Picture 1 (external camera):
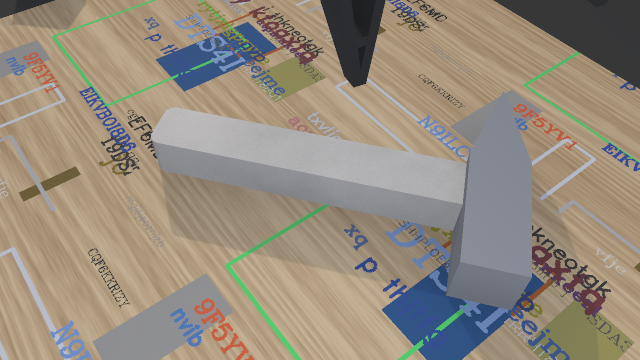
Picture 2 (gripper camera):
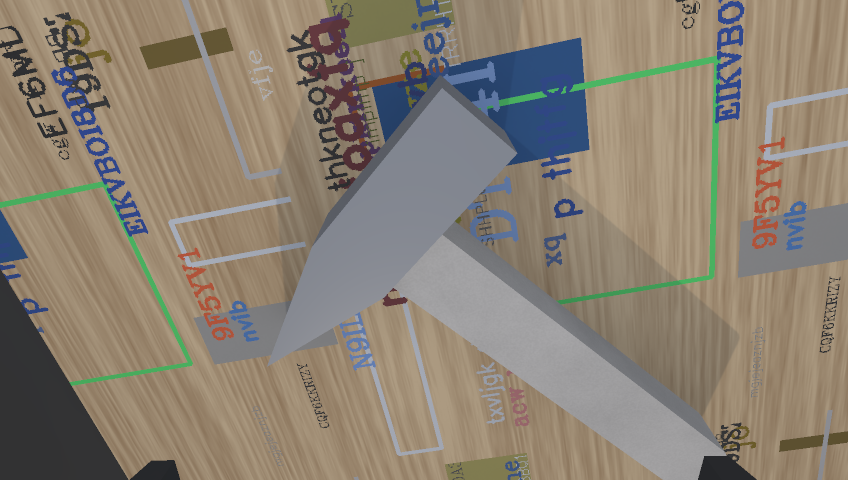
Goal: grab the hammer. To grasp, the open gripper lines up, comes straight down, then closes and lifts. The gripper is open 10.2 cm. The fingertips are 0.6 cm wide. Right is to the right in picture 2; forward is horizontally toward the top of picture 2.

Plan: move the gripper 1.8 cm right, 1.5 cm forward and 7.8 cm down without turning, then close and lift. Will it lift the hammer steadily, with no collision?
No

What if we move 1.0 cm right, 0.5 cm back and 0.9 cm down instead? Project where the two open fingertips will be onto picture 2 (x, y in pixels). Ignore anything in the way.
(246, 455) and (723, 451)

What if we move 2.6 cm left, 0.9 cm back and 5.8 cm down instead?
(182, 338) and (517, 334)

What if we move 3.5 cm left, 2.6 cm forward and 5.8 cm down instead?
(126, 231) and (494, 225)
